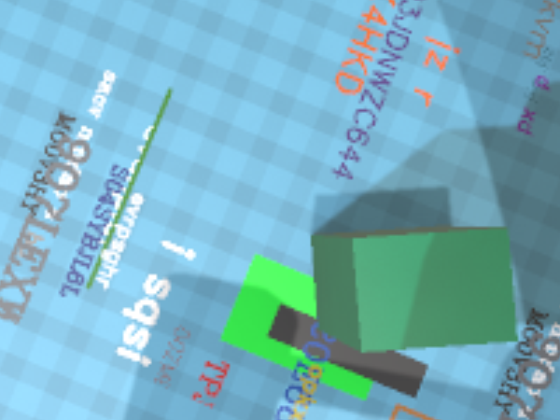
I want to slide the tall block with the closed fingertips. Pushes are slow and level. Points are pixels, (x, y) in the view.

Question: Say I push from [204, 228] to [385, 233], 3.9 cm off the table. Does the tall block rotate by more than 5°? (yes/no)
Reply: yes
